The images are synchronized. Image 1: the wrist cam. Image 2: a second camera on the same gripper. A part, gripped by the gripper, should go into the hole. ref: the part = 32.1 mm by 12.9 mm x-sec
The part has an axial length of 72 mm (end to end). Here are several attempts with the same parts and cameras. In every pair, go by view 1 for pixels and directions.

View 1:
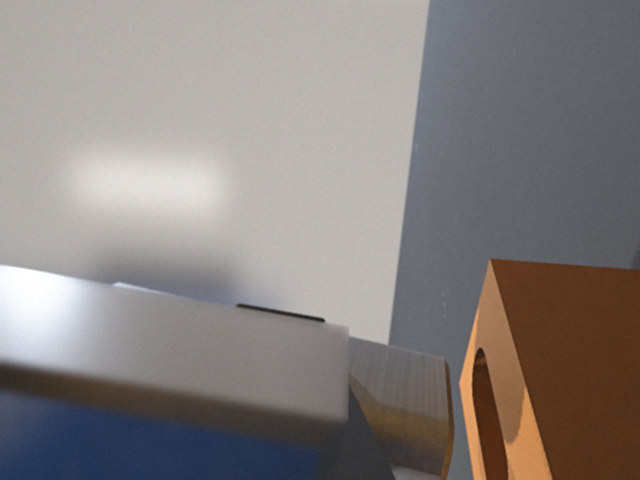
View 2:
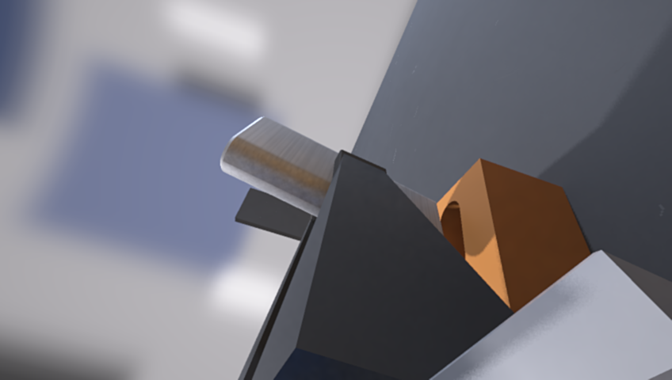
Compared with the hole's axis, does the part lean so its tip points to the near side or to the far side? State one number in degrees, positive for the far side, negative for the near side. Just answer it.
-2

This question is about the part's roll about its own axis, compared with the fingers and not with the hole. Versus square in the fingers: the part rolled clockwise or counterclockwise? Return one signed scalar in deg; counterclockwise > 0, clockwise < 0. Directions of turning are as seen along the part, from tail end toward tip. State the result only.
0

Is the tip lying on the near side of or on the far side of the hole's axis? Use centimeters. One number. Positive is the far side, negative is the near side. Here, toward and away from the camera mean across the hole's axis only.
0.00

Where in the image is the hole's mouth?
(487, 423)

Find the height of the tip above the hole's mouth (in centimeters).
0.74

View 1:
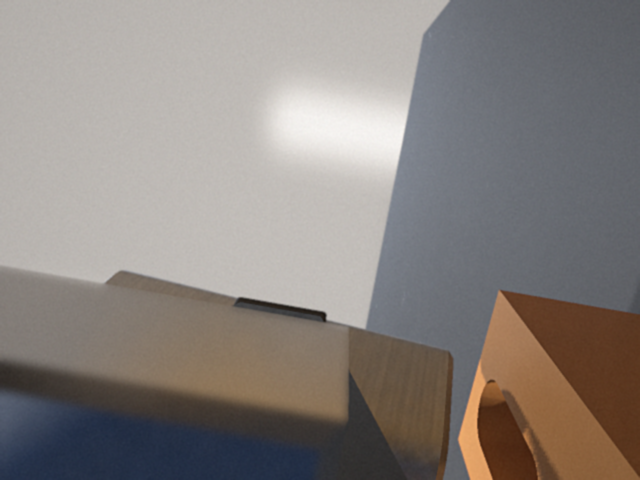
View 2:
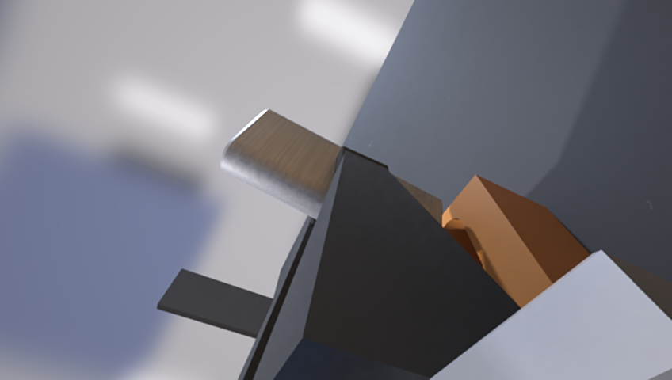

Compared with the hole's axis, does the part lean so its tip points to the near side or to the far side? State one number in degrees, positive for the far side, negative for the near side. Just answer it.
-8

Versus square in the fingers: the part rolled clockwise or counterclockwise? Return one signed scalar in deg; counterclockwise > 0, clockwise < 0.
-12

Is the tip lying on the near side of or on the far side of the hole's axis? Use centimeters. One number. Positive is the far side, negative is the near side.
0.41

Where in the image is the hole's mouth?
(502, 448)

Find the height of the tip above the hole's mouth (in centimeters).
0.90

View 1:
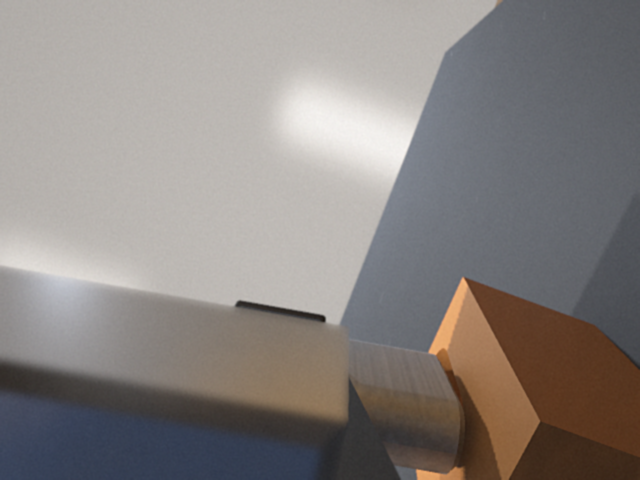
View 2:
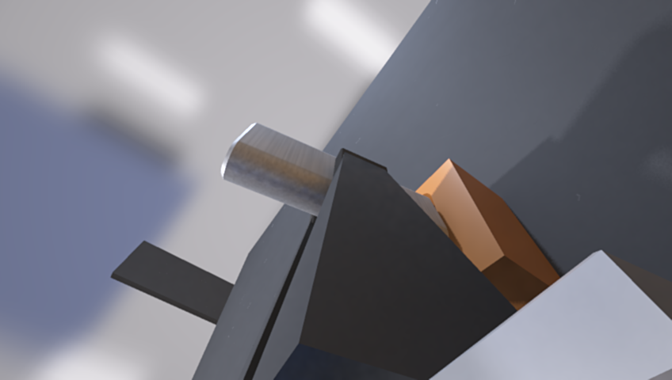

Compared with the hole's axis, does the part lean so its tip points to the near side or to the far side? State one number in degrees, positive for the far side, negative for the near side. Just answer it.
-3

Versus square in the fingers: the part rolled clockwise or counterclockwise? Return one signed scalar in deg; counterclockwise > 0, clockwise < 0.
6

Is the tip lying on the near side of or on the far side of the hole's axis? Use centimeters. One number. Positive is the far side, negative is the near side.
-0.91

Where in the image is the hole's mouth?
(441, 400)

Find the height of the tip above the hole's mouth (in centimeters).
0.18

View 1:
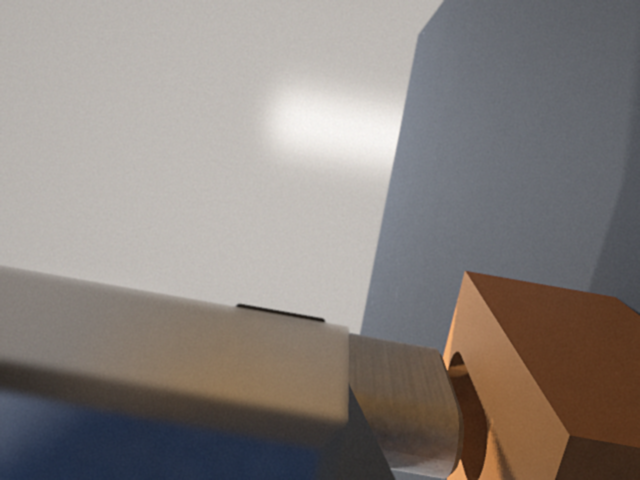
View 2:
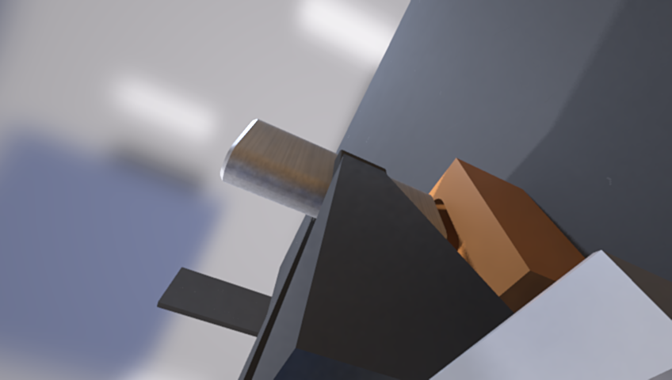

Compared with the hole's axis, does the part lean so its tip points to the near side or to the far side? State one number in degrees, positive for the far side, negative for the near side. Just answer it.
0

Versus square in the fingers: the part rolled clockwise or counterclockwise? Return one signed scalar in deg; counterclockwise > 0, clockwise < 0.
0

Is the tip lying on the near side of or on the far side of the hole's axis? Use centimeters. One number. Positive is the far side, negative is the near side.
0.00

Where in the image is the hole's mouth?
(463, 410)

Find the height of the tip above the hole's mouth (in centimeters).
0.34

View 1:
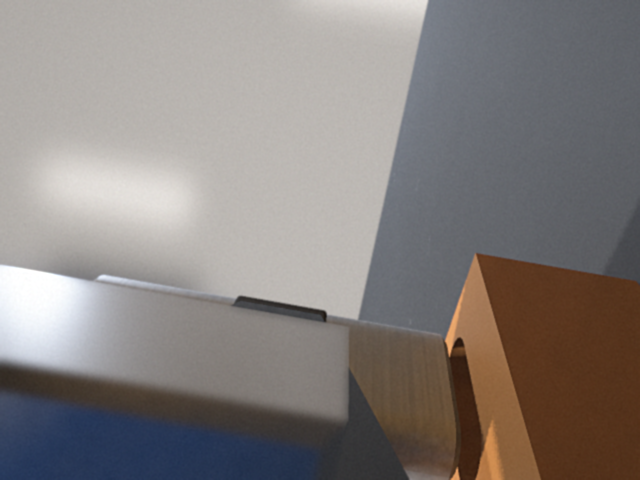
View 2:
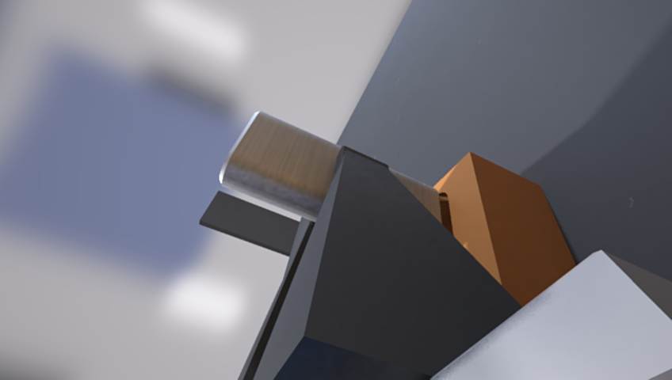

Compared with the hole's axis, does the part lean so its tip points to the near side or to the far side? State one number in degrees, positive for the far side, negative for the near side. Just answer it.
0

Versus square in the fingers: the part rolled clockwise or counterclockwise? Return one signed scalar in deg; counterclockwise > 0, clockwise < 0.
-15

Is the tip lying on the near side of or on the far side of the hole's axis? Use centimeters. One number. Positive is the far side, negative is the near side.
0.00

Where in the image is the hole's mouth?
(461, 406)

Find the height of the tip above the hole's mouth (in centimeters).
0.29

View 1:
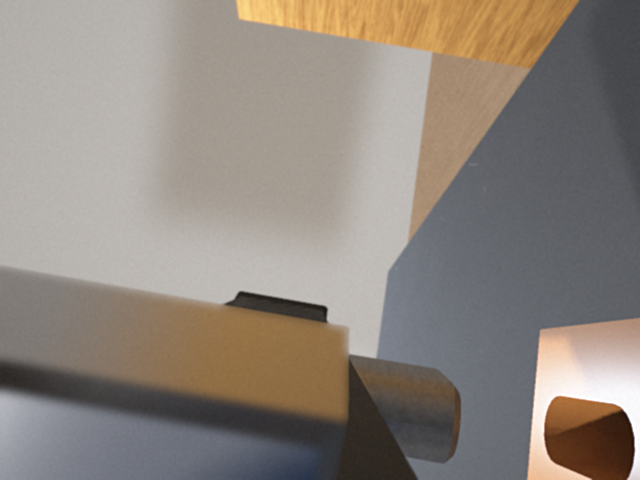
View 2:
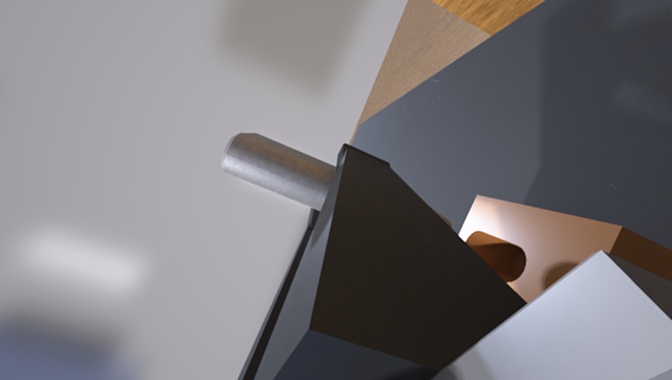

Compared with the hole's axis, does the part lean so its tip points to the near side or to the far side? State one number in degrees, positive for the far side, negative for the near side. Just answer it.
-5

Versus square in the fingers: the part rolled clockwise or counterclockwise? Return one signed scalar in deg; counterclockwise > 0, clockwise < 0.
21

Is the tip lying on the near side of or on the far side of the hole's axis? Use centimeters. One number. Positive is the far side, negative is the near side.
0.01

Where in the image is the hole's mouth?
(582, 436)

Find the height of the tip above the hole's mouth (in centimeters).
2.49
